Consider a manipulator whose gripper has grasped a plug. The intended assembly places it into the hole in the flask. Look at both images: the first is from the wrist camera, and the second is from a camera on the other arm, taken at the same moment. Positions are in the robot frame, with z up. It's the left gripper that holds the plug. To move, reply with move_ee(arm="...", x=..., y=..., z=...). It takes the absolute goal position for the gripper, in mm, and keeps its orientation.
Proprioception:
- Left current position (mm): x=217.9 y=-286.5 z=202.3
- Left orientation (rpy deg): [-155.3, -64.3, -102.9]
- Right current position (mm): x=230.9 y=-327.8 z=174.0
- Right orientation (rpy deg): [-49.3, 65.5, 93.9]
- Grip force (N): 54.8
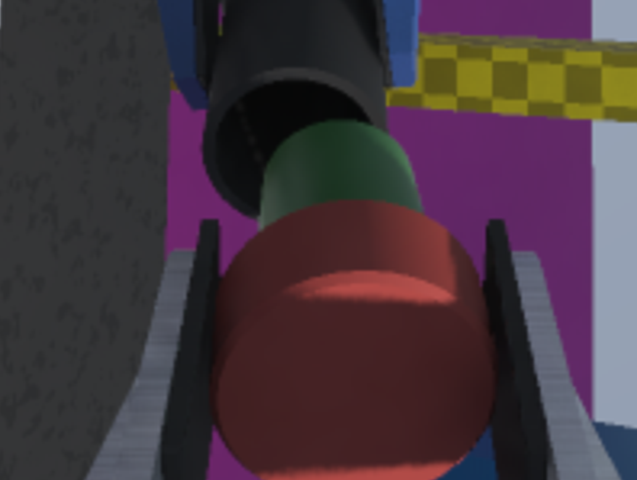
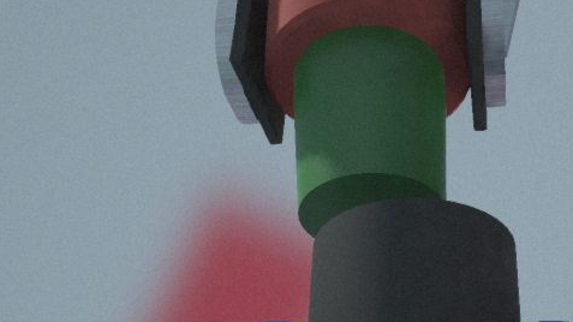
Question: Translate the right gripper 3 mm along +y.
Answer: move_ee(arm="right", x=230.9, y=-324.8, z=174.0)
